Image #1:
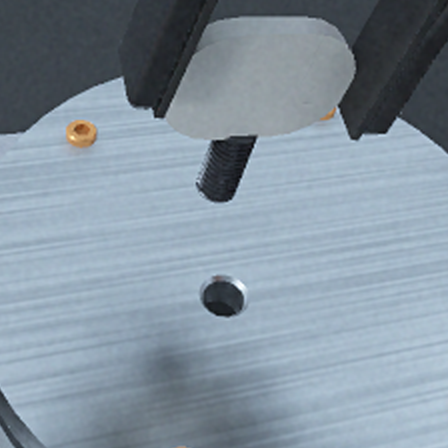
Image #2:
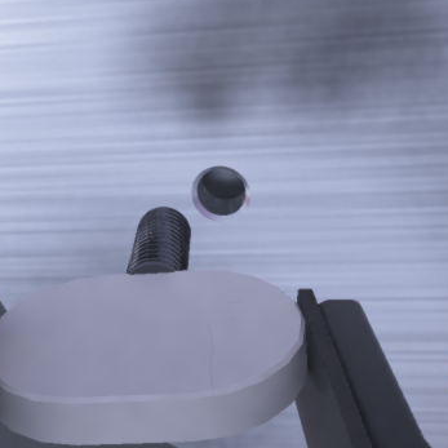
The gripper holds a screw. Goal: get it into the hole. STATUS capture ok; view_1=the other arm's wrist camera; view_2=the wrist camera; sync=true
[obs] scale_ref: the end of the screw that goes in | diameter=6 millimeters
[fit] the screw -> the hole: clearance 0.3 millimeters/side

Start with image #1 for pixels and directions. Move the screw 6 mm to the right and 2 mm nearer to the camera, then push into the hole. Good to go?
Not yet. Tilt the screw's back end 4 degrees to the left, pivoting on its tip. Then make that move, and slide it straight in.
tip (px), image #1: (215, 188)
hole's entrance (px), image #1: (224, 295)
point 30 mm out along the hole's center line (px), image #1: (263, 165)
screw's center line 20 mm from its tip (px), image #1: (253, 87)
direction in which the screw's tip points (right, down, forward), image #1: [-0.26, 0.72, 0.64]
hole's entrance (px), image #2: (220, 194)
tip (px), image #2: (164, 231)
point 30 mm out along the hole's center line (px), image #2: (192, 315)
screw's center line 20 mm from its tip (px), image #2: (146, 335)
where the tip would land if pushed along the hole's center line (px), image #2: (189, 162)
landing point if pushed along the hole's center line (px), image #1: (192, 275)
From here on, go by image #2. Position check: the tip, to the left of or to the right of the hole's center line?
left
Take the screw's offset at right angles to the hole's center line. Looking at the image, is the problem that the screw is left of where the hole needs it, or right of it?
It's left of it.
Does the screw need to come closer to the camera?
No.
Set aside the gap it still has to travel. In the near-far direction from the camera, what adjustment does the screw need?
Move it farther from the camera.
